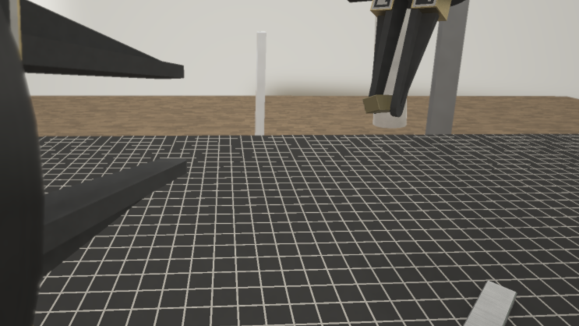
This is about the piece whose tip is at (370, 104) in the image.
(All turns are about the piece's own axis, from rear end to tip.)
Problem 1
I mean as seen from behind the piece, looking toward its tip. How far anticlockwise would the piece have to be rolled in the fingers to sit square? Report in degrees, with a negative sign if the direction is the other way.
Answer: 21.7
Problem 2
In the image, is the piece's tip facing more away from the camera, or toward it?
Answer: Toward
